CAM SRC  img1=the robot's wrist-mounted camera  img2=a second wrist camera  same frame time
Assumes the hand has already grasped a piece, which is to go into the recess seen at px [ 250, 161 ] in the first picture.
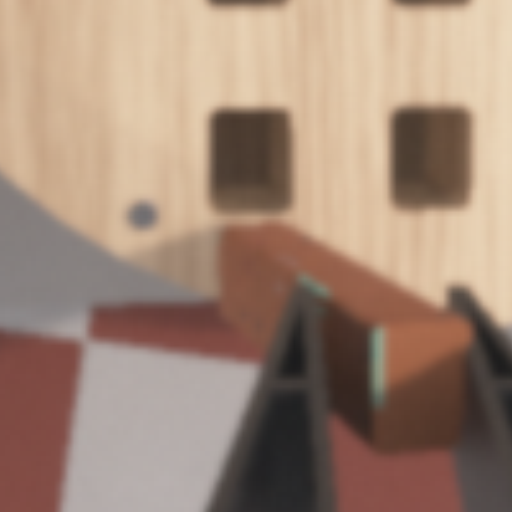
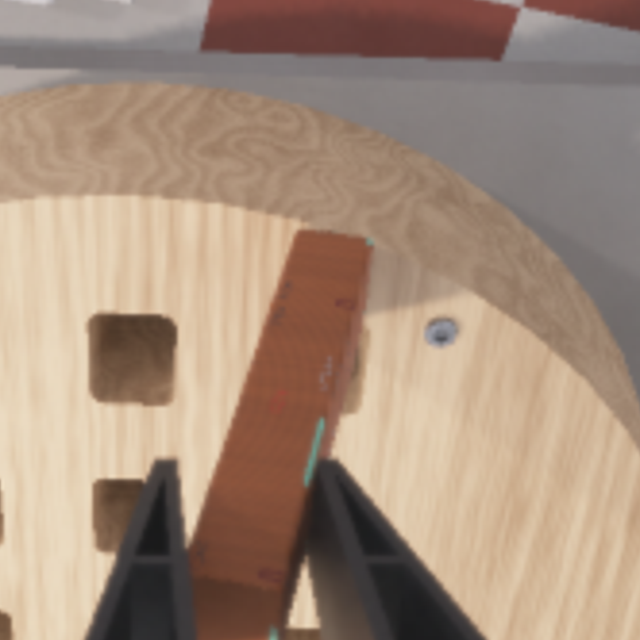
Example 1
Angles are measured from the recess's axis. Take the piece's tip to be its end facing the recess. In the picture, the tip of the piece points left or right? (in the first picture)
left
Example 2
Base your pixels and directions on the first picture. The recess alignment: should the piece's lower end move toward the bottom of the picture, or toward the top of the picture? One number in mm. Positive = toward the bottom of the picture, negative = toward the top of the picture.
-16.6
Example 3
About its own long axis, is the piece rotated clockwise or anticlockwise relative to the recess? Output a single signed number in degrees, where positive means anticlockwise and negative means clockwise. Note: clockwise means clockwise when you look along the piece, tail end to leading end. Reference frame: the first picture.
0.0
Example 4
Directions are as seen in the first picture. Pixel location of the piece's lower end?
(253, 268)
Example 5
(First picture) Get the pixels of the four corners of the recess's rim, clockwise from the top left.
(206, 107), (292, 106), (293, 213), (208, 216)
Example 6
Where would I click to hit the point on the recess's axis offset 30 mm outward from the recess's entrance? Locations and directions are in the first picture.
(270, 187)
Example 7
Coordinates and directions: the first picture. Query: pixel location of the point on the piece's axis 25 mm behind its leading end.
(299, 300)
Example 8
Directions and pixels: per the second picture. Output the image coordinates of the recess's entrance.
(321, 369)
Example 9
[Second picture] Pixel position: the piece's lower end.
(330, 278)
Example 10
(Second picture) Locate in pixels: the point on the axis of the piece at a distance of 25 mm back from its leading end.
(300, 379)
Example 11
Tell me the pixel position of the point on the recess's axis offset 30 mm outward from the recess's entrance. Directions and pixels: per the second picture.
(323, 498)
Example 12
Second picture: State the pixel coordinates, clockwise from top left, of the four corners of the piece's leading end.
(294, 228), (374, 238), (363, 326), (287, 315)
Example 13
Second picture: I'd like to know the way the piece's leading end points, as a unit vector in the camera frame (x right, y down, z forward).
[0.26, -0.65, 0.72]
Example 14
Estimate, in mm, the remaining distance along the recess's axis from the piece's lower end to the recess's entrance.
1.1 mm
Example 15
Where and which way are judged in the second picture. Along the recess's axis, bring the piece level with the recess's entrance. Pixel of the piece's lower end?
(329, 274)
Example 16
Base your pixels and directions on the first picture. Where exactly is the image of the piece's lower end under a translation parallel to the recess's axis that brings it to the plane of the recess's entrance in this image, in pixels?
(252, 266)
